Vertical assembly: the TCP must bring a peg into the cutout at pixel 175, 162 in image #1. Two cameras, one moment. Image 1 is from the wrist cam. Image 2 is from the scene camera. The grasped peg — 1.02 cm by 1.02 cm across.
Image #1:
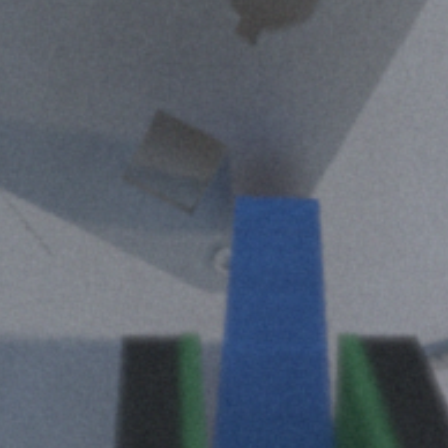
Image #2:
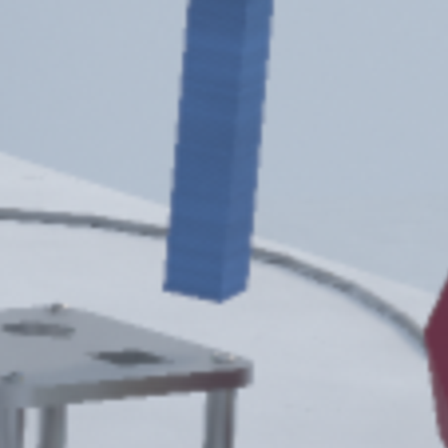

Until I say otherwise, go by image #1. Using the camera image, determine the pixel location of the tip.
(276, 235)
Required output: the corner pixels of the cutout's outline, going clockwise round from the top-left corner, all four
(158, 108), (230, 146), (191, 215), (120, 178)
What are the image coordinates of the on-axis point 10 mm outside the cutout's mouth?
(175, 183)
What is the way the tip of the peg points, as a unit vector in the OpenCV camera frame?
[0.08, -0.40, 0.91]
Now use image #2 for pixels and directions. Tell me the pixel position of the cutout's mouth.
(129, 357)
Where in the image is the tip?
(205, 290)
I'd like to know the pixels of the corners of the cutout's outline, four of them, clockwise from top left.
(82, 354), (137, 349), (175, 361), (121, 366)
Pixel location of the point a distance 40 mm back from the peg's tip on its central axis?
(227, 45)
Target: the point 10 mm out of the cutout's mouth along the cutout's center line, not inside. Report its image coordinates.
(132, 295)
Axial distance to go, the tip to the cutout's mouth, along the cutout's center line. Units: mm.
10 mm
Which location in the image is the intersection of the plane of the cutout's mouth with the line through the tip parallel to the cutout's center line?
(202, 351)
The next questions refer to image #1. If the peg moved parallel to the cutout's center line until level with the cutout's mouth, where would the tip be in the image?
(270, 213)
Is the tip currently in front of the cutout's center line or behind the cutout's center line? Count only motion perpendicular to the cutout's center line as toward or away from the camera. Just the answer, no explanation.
Behind
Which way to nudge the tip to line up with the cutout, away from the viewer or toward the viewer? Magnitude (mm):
Toward, 9 mm
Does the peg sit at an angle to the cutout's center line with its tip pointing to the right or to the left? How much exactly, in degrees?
Right, 5°
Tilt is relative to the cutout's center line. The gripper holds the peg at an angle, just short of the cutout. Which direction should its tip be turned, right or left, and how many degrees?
Left, 5 degrees
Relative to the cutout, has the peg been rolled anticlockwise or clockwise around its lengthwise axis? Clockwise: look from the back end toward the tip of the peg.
Anticlockwise
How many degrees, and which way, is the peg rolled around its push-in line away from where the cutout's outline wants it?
28° counterclockwise.
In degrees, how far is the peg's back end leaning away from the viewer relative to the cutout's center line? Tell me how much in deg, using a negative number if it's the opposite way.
4
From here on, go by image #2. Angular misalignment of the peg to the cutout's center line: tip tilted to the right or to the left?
Left
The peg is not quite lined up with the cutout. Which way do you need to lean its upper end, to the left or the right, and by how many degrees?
To the left, 2°
